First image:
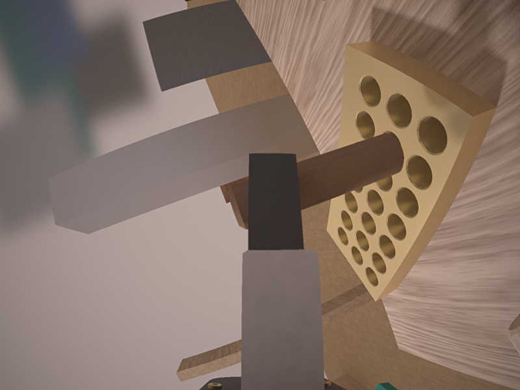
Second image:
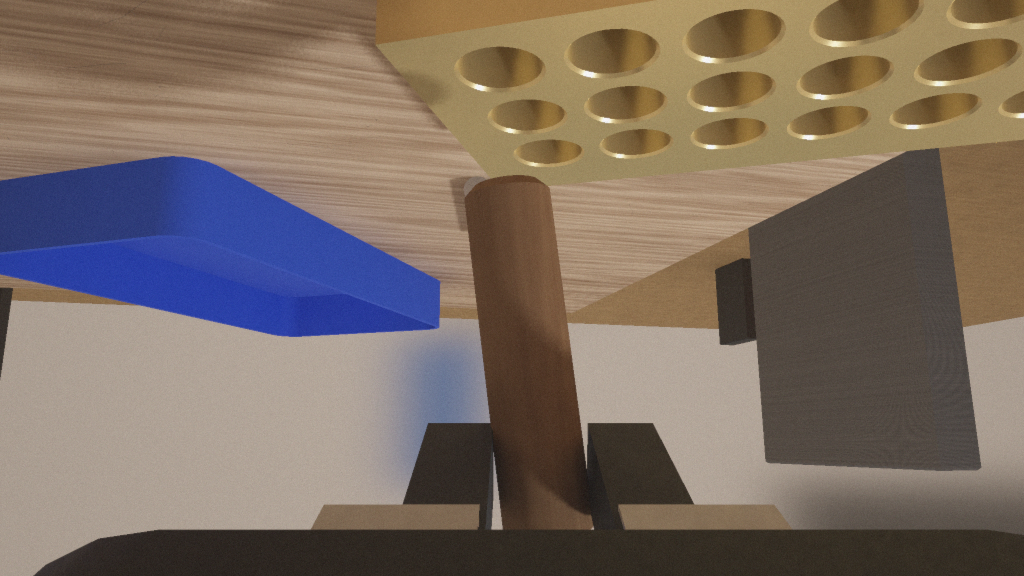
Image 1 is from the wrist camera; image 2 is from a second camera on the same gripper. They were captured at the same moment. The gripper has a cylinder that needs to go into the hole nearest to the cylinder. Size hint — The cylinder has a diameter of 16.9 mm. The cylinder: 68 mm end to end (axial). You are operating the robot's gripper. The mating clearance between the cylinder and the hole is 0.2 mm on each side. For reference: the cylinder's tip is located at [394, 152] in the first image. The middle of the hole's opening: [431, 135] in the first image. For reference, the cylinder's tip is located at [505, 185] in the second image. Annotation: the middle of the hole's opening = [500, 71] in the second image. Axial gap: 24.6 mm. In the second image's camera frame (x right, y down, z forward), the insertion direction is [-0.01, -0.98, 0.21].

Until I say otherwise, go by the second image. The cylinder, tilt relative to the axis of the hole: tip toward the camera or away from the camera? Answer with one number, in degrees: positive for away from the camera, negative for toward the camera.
-4
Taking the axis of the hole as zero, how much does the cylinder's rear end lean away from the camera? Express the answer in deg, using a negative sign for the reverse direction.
4
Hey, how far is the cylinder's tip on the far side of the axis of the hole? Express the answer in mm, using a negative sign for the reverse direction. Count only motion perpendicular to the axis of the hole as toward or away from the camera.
-0.2
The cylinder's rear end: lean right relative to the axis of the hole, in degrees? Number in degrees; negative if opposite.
7
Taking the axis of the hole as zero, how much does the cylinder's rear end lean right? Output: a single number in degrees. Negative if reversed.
7
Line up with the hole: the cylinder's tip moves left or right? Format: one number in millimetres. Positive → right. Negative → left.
-1.1
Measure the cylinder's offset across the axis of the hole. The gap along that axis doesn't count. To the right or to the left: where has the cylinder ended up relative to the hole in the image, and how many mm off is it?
To the right, 1.1 mm
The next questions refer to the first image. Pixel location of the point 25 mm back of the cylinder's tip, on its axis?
[342, 170]
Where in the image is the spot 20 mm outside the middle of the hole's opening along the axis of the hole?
[402, 147]
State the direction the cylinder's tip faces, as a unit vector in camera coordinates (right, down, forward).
[0.94, -0.33, 0.05]
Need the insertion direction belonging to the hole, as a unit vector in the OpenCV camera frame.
[0.92, -0.33, 0.19]
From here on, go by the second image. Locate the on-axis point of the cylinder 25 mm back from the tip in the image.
[521, 310]
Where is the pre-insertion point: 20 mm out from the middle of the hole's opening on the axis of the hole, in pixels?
[500, 163]
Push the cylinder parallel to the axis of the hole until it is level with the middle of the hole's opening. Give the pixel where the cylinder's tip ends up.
[505, 70]
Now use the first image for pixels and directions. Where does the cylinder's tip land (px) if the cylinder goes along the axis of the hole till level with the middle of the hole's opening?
[430, 137]
